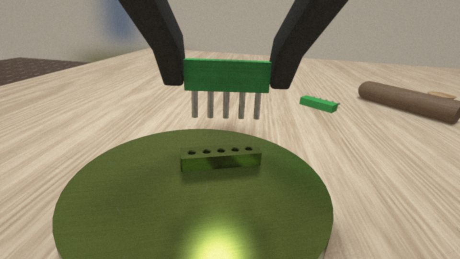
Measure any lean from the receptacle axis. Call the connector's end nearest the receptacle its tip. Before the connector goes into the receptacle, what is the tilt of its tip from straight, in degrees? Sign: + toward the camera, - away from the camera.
+4°

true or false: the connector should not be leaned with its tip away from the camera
false

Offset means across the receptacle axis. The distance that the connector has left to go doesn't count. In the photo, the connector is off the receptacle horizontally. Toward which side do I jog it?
The left side
